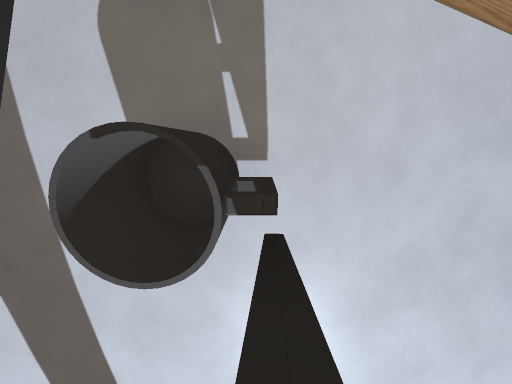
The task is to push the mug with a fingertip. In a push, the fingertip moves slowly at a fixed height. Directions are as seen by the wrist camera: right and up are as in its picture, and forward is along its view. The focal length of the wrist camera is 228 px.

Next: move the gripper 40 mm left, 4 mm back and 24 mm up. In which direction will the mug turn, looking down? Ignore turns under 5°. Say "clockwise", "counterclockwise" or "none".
none

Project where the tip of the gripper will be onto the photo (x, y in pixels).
[212, 208]

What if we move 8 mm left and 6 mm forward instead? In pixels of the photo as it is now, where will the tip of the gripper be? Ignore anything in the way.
[260, 240]

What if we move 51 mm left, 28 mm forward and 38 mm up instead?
[205, 186]
